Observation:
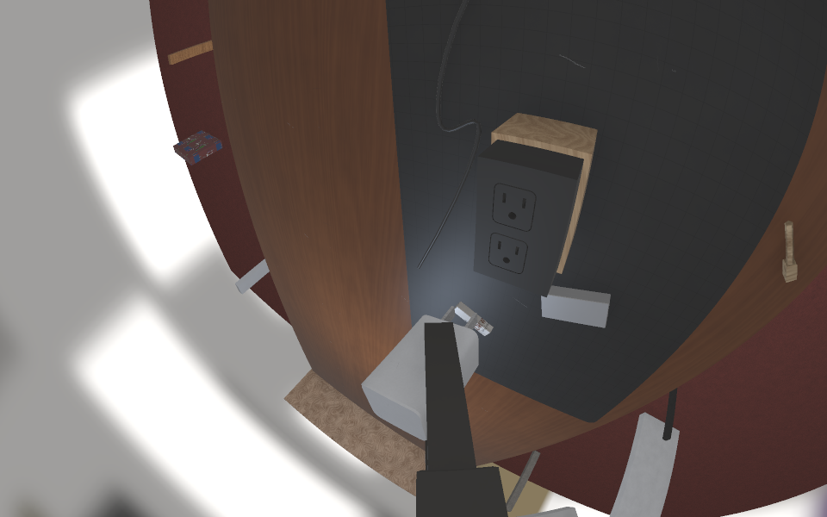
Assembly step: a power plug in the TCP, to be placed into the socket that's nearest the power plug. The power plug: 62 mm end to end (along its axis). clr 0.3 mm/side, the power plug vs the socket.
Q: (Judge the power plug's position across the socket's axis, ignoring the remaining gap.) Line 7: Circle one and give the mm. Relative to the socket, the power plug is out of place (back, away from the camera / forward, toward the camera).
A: Forward, toward the camera, 10.4 mm

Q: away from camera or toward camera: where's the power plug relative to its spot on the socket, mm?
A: toward camera, 10.4 mm

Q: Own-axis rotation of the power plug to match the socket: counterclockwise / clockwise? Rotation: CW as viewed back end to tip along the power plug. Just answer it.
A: Clockwise

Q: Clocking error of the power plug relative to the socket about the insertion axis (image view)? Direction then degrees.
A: CCW 9 deg

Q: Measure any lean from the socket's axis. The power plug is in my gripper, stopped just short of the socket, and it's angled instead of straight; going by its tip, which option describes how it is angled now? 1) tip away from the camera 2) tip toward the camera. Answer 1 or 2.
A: 1
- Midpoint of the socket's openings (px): (507, 253)
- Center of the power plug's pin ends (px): (465, 321)
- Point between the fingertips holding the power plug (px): (437, 355)
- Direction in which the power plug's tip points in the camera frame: [0.56, -0.50, 0.66]
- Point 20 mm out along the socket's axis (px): (496, 272)
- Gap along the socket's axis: 7.08 cm
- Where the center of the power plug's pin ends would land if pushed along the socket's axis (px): (512, 243)
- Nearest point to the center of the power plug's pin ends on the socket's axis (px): (459, 330)
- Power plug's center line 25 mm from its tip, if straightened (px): (440, 358)
